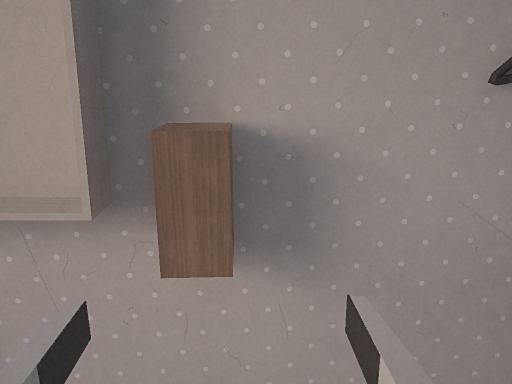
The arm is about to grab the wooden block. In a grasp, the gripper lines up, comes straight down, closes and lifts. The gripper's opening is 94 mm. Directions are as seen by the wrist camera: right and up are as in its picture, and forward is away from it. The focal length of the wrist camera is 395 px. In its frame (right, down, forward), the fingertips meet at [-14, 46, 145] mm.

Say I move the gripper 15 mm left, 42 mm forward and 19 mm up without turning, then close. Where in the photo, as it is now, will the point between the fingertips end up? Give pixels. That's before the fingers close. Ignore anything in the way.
[195, 248]

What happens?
The fingers miss it, and close on air.
